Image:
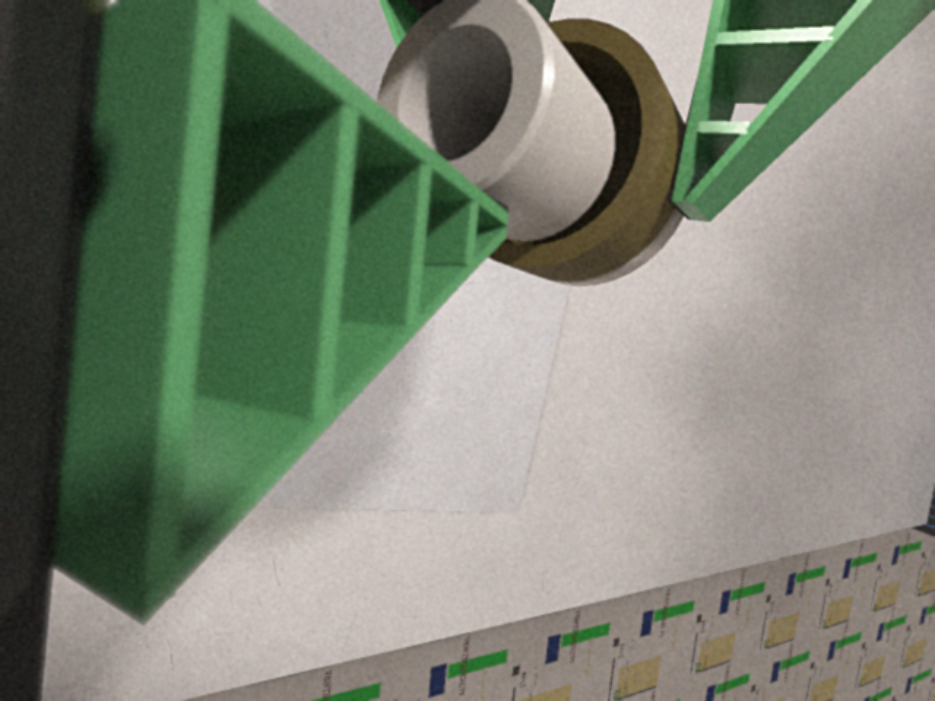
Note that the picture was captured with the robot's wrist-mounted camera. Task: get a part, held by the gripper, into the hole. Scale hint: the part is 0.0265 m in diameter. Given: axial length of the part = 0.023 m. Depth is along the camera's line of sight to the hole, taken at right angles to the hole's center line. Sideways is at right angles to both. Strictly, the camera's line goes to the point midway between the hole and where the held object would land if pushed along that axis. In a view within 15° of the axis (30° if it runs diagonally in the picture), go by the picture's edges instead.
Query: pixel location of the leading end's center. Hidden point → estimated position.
[532, 158]
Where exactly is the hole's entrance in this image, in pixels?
[539, 144]
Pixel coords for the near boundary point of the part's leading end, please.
[590, 205]
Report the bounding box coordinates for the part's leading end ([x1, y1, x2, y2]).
[463, 75, 613, 240]
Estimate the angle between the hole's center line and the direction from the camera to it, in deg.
33 degrees
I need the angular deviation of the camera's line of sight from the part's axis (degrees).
33 degrees
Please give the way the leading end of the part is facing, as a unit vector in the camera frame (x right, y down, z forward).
[0.53, 0.05, 0.85]
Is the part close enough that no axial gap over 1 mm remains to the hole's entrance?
Yes
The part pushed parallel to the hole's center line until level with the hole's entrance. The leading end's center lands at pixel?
[533, 158]
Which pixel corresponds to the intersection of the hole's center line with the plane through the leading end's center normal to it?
[539, 144]
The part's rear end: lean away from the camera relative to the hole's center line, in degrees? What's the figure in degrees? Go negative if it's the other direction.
0
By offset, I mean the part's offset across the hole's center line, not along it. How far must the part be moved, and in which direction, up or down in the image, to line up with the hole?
2.3 mm up
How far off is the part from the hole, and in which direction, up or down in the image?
2.3 mm down
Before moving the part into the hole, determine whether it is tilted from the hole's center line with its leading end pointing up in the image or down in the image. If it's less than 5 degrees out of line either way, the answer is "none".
none
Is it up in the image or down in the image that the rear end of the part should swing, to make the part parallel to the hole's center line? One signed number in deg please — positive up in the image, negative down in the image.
0
